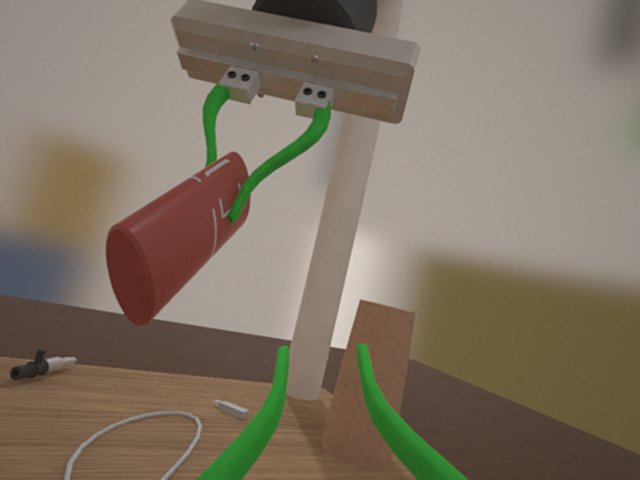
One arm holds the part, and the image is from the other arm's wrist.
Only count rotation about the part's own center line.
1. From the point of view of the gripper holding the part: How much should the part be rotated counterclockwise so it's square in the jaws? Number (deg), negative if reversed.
4
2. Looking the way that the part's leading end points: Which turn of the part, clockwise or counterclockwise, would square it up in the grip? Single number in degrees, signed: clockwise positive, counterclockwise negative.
-4
